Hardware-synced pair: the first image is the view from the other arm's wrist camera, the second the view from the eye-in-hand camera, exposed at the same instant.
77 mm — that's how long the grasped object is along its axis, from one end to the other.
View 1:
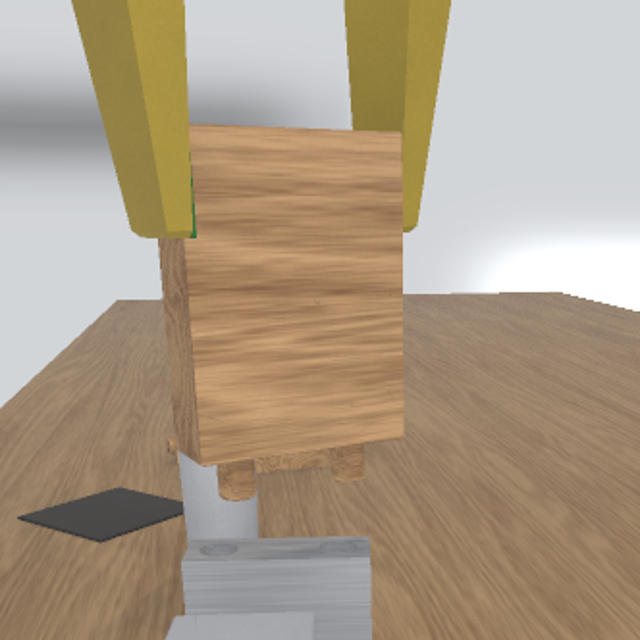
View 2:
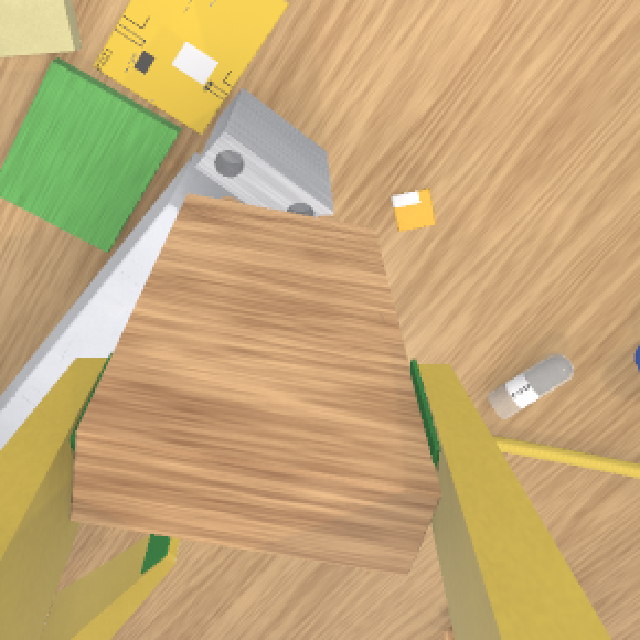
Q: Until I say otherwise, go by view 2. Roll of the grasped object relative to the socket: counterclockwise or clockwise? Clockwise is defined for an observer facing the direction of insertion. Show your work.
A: Across its tip, its midline runs from (214, 206) to (339, 229)
Matched to the socket, that would run from (226, 181) to (326, 252)
So it's rolled about 28° counterclockwise
=> counterclockwise

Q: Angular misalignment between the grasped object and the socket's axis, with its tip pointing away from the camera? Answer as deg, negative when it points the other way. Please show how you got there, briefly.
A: If it were straight, the grasped object would be seen about 31° from end-on
It's seen about 31° from end-on
Its tail end leans 31 - 31 = 0°
=> 0

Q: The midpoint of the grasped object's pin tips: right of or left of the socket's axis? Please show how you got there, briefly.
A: Tip at (277, 217), socket at (265, 190)
Gap along the axis ≈ 14.5 mm
Pushed straight in, it lands at (279, 193)
Its miss has a component of 15.0 px right
Scale that way ≈ 3.2 px/mm
Offset = 15.0 / 3.2 = 4.7 mm
=> right

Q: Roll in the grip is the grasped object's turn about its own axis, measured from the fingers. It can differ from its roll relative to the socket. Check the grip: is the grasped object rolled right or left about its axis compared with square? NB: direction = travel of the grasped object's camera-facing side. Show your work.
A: Across its tip, its midline runs from (214, 206) to (339, 229)
Square in the fingers, that would run from (214, 217) to (341, 218)
So it's rolled about 11° right
=> right
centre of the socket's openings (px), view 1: (278, 548)
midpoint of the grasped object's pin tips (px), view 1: (294, 487)
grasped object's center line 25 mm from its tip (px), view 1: (289, 381)
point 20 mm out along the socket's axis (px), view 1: (274, 467)
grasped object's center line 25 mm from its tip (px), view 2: (272, 272)
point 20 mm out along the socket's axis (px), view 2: (260, 224)
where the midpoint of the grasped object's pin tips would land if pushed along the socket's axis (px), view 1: (297, 545)
